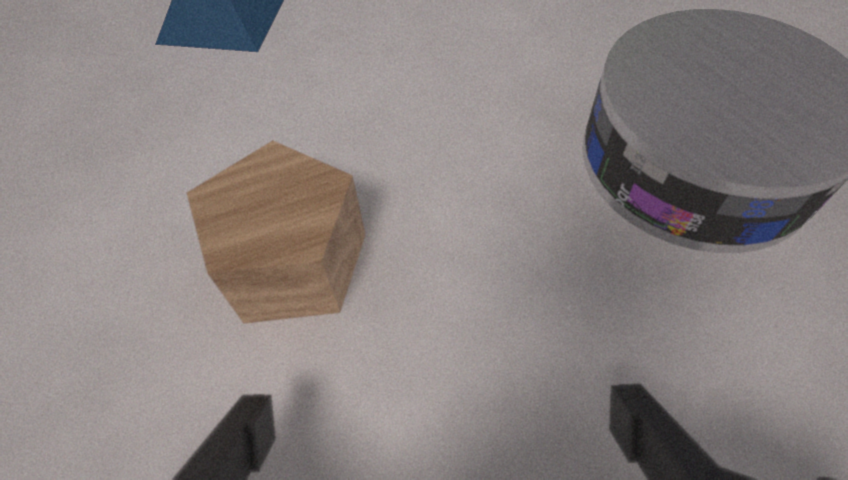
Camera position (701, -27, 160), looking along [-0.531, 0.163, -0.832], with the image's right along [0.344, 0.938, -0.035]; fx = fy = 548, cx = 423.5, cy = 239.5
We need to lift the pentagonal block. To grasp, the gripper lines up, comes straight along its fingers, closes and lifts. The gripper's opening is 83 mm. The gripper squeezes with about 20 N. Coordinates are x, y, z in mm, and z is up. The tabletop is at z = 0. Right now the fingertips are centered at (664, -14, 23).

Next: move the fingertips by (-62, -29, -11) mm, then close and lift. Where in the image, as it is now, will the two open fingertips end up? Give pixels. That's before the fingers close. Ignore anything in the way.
(153, 274) and (415, 266)

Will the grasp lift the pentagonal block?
Yes
